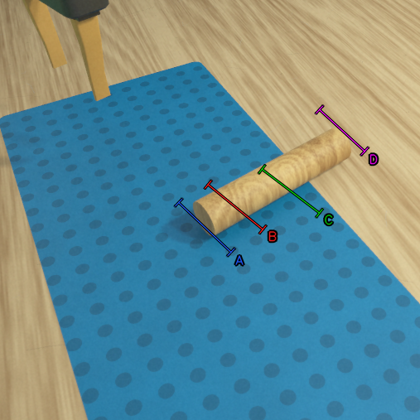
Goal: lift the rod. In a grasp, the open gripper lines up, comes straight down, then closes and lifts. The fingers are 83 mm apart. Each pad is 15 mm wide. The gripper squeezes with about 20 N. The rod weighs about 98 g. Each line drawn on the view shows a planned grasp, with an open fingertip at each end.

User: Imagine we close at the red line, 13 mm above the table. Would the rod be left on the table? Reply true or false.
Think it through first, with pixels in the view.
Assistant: Open fingertips: [208, 184] and [262, 229]
Way in: clear.
The fingers overlap it by 22 mm from their tips.
Width at the pads: 35 mm
Once gripped, the pads press on it head-on.
Weight: about 98 g
Center of mass: [276, 178], 51 mm horizontally from the middle of where it's gripped
The pads can hold that.
Answer: false
